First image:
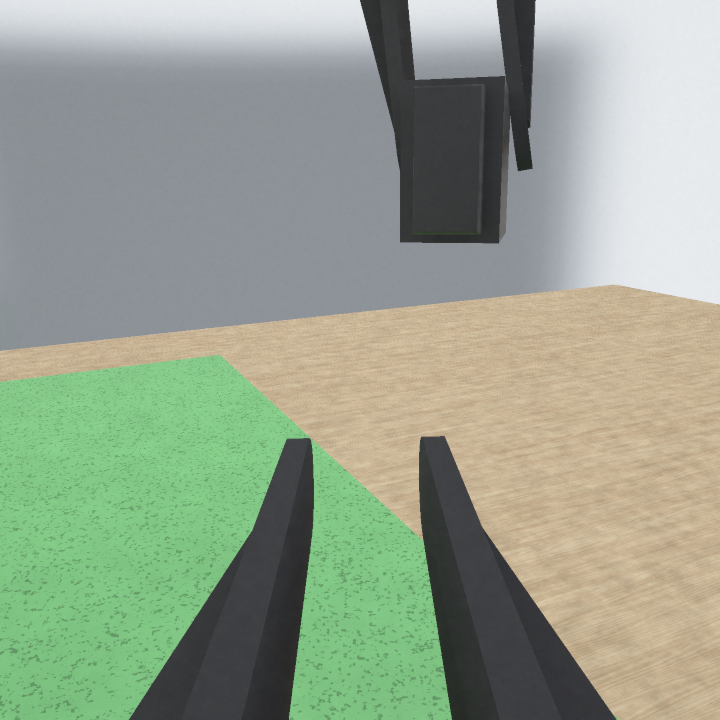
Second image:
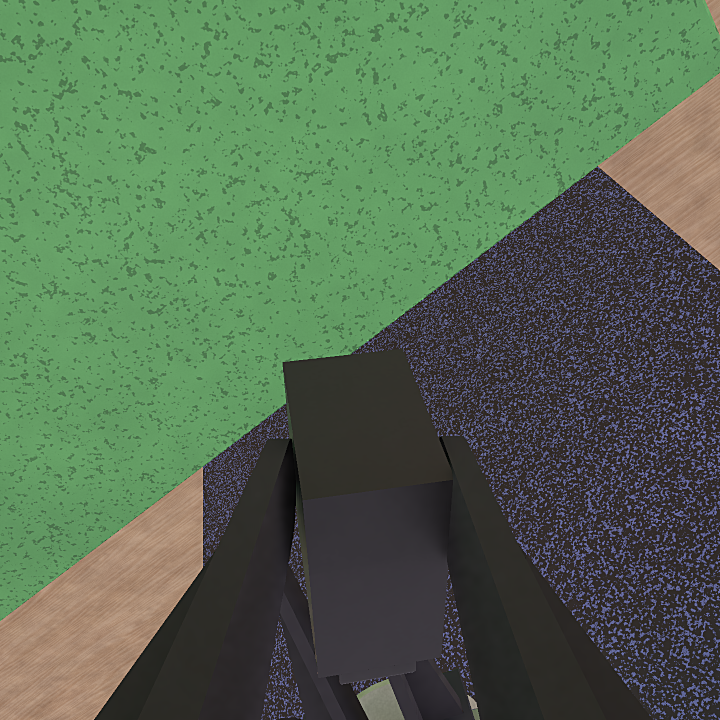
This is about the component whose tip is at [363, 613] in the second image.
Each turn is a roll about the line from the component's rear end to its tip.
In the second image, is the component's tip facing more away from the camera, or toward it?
away

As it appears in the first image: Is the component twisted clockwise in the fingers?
yes
